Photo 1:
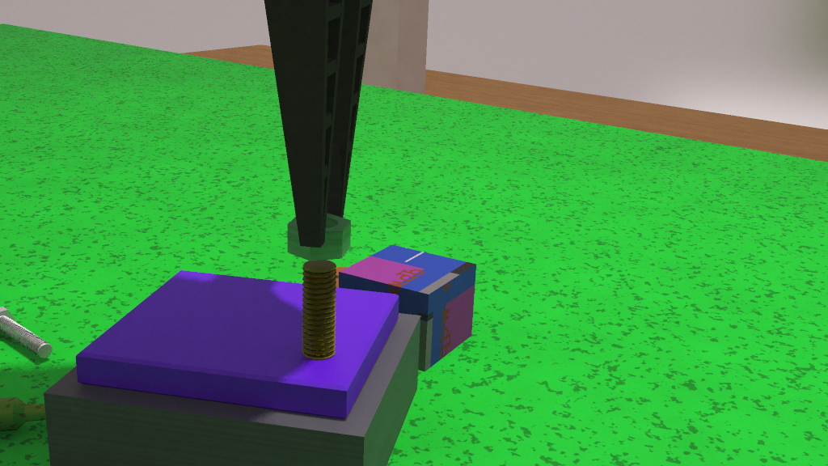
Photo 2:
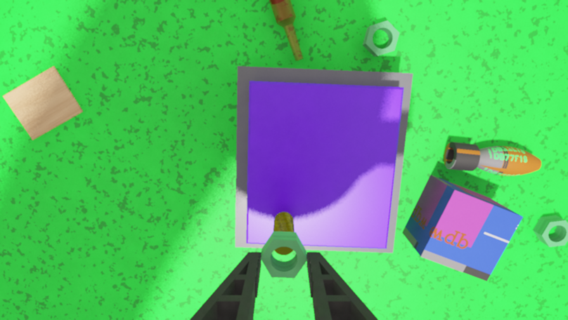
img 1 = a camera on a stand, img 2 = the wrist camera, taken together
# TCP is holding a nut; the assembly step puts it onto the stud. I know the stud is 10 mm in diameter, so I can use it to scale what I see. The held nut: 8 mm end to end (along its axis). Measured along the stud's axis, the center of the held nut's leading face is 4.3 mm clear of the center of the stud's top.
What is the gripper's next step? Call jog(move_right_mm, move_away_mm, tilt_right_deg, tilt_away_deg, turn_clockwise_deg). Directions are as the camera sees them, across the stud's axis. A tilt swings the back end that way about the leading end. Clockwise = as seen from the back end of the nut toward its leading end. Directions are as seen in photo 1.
jog(0.1, -0.1, 0, 0, 0)
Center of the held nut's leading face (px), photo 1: (319, 250)
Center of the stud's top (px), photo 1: (319, 264)
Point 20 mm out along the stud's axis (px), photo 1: (320, 197)
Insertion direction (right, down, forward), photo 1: [-0.04, 0.95, 0.31]
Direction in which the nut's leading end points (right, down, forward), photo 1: [-0.04, 0.95, 0.31]
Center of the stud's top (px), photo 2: (283, 245)
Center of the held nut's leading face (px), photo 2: (283, 249)
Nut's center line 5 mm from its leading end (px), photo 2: (283, 255)
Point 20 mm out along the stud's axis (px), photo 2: (283, 268)
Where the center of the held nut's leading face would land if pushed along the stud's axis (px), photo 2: (283, 244)
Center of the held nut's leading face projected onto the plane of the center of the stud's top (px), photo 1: (319, 264)
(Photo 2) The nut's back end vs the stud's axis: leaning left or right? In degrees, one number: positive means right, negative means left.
0
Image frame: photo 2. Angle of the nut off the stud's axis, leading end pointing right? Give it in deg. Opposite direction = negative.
0
